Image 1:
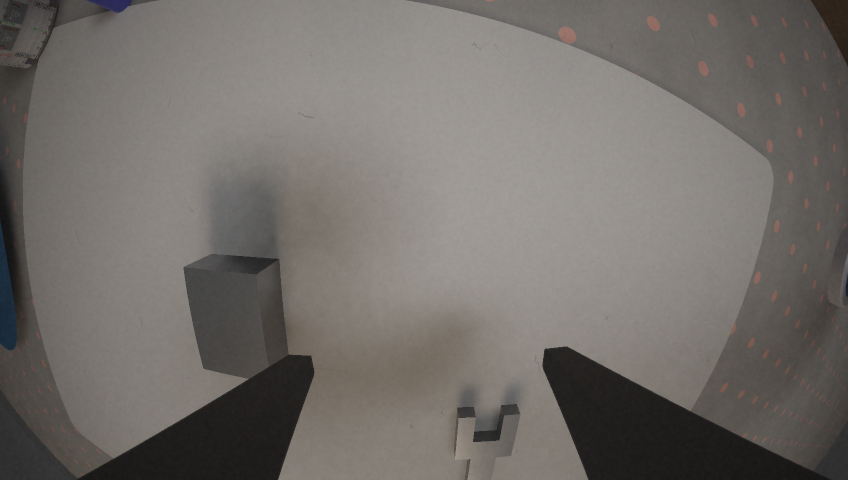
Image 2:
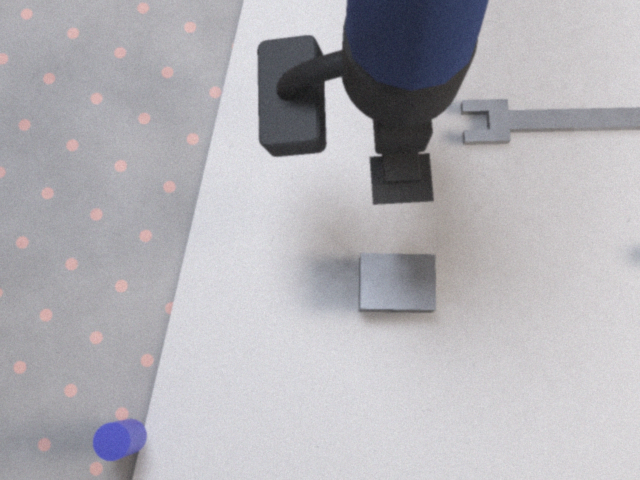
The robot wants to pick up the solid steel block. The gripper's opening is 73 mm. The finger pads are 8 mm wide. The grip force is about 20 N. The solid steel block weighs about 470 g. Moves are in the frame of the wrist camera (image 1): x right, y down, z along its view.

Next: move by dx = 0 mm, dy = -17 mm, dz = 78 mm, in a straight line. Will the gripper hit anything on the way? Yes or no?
Yes

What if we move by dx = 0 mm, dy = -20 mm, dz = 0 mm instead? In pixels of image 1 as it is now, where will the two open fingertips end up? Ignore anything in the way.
(309, 302) and (547, 295)

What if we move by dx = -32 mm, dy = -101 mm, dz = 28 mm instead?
(268, 97) and (438, 81)

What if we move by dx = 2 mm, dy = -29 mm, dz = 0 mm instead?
(313, 275) and (553, 267)

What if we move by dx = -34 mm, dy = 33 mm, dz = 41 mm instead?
(278, 392) and (432, 398)
